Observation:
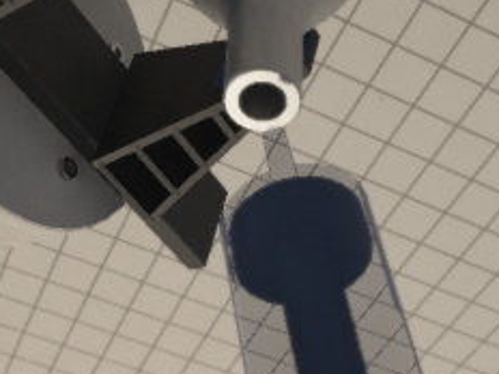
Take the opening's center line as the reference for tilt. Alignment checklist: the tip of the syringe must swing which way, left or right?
right
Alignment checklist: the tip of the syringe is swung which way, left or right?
left
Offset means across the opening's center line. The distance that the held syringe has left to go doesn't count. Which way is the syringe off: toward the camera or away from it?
Away from the camera, 0.7 mm.
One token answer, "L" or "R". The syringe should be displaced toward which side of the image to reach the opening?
L
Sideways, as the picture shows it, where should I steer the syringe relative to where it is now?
Further left
